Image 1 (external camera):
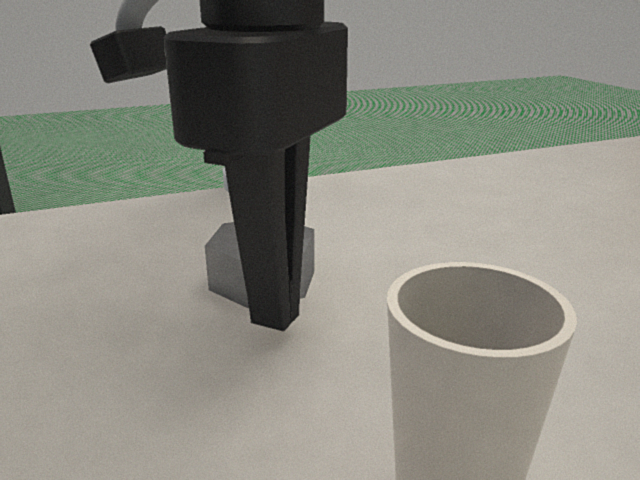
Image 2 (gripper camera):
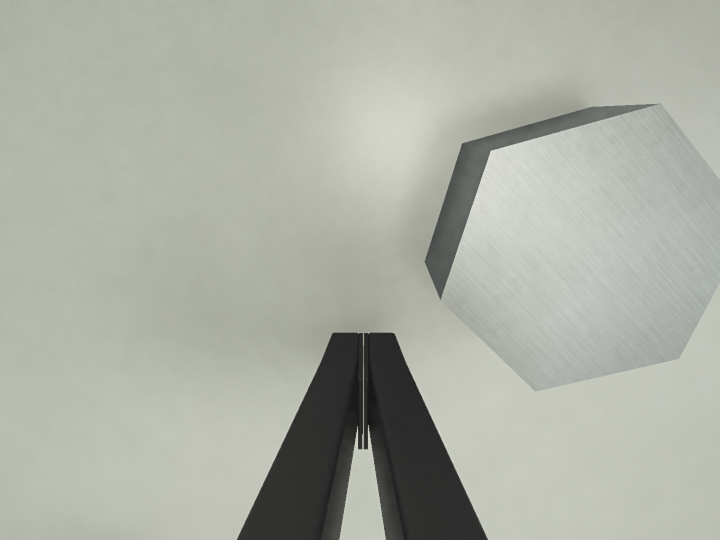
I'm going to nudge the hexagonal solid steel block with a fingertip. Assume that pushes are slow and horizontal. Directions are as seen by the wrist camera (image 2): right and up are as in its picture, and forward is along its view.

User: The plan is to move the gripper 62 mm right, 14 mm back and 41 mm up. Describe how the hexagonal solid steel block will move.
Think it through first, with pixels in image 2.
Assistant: The push goes from (363, 363) to (563, 239).
In image 2, it goes mostly right.
The center of mass is at (564, 244). Projected to the push's height, it's at (557, 240).
The push's line passes through the center of mass.
Pushing right, through the center of mass, slides it with almost no turn.
Answer: It slides along with almost no turn.
